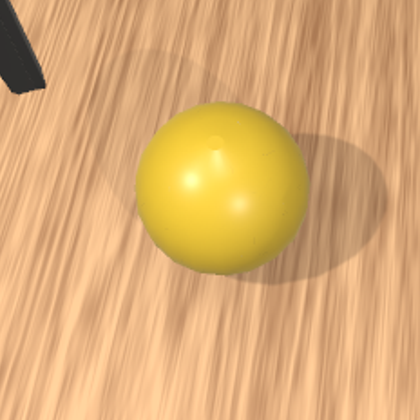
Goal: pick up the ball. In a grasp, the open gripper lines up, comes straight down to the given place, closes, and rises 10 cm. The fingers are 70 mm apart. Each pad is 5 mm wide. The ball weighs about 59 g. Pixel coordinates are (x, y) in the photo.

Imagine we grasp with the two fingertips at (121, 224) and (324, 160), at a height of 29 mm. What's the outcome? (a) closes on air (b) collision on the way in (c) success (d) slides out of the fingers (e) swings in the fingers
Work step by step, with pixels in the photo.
Way in: clear.
The fingers overlap it by 28 mm from their tips.
Width at the pads: 57 mm
Once gripped, the pads press on it head-on.
Weight: about 59 g
Center of mass: (223, 188), 2 mm horizontally from the middle of where it's gripped
The pads can hold that.
Answer: c
